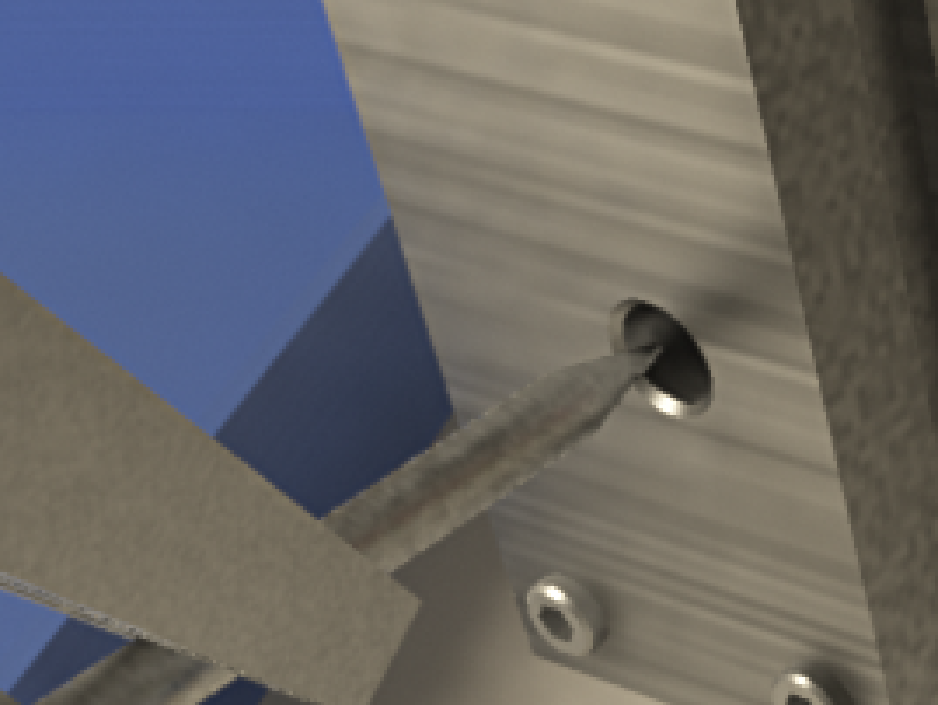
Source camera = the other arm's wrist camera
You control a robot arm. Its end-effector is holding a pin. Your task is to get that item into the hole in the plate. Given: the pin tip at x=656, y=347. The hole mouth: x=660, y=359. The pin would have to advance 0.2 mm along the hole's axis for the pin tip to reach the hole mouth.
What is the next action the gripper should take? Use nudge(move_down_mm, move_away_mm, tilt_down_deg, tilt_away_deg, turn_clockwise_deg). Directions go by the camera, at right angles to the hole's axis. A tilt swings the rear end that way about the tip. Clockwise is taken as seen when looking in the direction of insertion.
nudge(0.7, 0.7, 0, -6, 0)
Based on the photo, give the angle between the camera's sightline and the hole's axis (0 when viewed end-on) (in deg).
56 degrees
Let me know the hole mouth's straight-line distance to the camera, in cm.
15.0 cm
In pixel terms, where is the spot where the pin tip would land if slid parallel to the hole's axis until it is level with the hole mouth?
x=658, y=345
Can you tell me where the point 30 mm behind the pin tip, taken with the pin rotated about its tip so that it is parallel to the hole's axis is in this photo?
x=200, y=645
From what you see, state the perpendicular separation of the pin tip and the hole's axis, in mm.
1.0 mm
